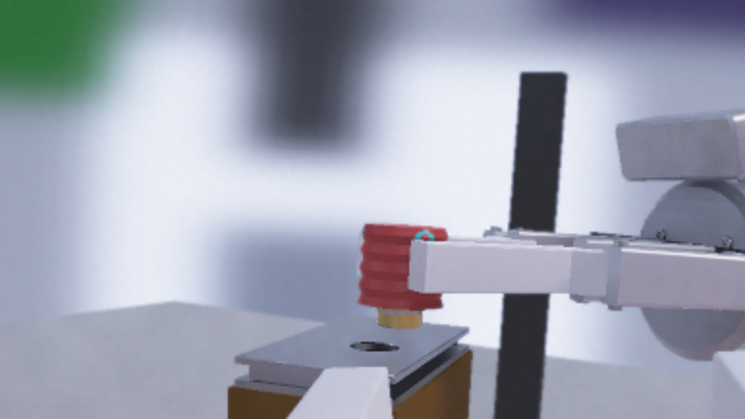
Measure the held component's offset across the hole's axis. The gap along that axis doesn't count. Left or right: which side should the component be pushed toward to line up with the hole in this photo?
left
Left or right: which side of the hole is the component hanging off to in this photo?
right
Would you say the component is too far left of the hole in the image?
No
